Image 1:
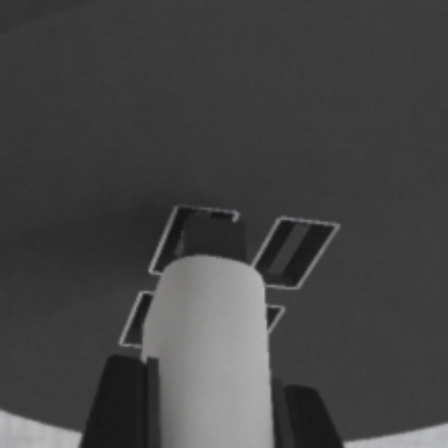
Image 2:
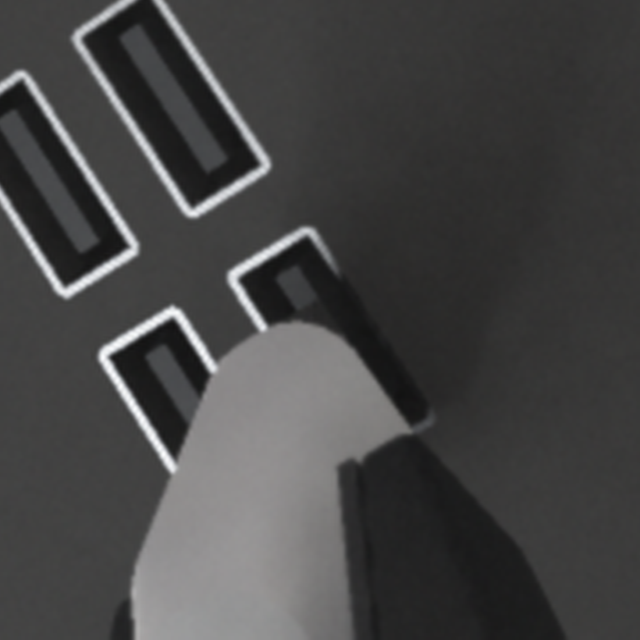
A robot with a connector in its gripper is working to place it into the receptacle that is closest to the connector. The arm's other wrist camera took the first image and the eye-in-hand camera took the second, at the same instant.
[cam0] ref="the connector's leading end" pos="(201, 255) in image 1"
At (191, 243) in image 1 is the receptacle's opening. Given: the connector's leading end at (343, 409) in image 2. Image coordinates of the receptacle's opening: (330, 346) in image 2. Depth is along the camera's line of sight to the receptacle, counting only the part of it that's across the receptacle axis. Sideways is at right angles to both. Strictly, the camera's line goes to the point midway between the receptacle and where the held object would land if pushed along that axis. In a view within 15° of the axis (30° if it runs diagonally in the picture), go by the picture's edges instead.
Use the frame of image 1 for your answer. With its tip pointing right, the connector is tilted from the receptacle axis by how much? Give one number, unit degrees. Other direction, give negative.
+3.1

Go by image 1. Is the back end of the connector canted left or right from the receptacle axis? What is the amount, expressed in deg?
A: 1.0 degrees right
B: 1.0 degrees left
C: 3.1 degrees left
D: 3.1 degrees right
C

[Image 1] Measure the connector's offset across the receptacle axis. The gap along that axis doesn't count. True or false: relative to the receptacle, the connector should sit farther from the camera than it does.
True

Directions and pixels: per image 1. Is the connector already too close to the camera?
Yes

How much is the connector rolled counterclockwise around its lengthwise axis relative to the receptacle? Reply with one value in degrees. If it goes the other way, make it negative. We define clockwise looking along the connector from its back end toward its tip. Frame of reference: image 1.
+0.9

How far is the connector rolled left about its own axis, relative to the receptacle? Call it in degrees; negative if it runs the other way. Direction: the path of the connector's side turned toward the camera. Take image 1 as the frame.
+0.9

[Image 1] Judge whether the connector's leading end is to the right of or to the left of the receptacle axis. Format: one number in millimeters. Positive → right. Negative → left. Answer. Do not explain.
+1.4

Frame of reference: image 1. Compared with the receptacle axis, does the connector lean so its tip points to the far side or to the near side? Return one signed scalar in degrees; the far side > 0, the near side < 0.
+5.4
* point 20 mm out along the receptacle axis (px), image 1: (198, 382)
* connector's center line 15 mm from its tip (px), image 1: (201, 357)
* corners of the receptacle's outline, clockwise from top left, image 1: (179, 206), (235, 213), (203, 277), (152, 271)
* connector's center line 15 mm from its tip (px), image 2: (323, 510)
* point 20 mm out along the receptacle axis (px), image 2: (272, 461)
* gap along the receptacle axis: 4.1 mm
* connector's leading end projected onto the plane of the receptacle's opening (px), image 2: (353, 387)
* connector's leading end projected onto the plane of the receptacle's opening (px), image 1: (200, 229)
